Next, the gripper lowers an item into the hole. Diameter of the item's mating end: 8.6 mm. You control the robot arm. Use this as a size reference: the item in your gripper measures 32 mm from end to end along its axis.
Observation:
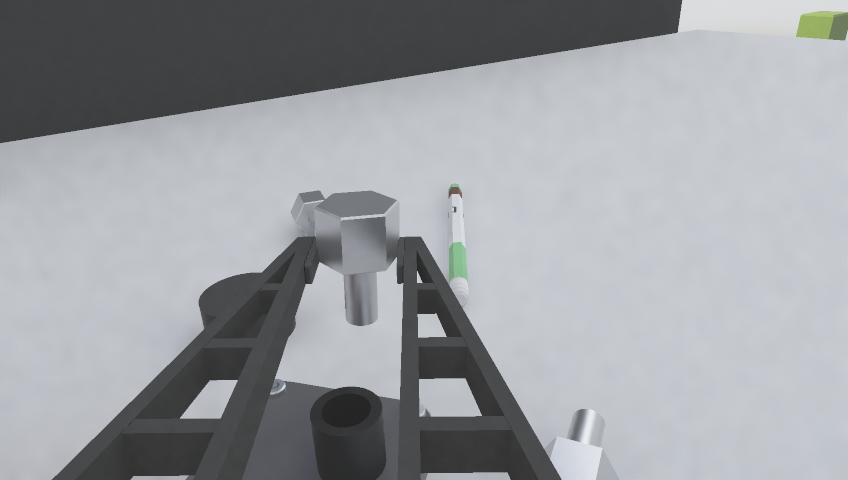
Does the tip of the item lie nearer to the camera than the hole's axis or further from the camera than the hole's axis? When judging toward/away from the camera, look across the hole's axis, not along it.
further
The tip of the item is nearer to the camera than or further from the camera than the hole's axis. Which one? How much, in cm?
further, 2.74 cm
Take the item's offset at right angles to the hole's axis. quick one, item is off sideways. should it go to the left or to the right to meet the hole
to the left
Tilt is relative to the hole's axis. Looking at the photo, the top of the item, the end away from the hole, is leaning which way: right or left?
right
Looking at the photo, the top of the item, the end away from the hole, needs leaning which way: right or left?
left
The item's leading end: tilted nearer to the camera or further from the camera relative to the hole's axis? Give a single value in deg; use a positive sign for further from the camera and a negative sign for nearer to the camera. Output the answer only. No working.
-1
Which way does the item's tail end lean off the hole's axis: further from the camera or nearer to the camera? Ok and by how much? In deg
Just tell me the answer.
further, 1 degree
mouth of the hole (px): (346,409)
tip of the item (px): (361,317)
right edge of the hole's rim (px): (370,406)
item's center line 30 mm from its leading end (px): (357,211)
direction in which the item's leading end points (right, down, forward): [-0.01, 0.92, 0.40]
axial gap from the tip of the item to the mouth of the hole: 0.67 cm
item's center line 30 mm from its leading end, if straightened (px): (352,213)
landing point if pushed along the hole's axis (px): (363,338)
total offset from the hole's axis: 2.81 cm
